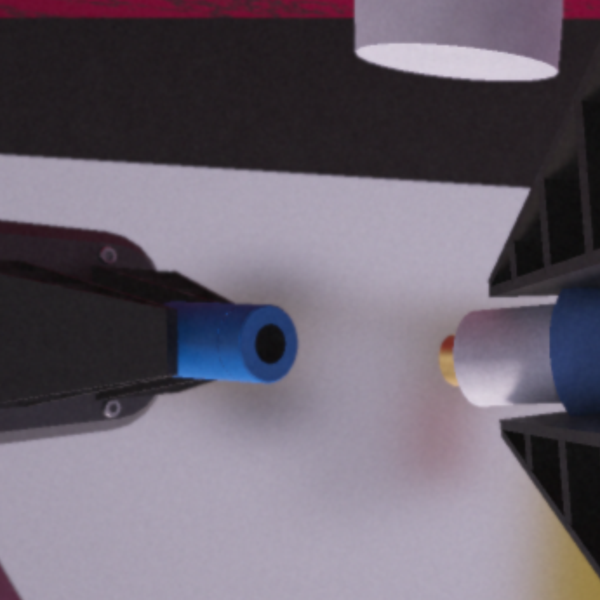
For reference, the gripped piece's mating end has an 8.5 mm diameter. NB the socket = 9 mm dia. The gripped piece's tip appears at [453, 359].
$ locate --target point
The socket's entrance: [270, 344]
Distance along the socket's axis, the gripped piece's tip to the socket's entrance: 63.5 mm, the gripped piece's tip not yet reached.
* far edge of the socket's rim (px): [285, 344]
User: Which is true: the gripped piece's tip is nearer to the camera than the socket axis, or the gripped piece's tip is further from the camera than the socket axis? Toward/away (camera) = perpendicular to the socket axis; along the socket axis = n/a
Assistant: nearer
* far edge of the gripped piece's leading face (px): [466, 360]
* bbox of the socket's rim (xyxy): [255, 323, 285, 364]
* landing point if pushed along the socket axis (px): [177, 344]
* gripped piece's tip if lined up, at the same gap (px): [522, 356]
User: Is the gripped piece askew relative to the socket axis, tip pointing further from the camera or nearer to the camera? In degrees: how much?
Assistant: further, 0.3°
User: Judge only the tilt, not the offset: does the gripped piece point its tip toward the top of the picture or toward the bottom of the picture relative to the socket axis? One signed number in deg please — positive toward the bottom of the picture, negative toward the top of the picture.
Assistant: 5.7
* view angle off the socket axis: 45.1°
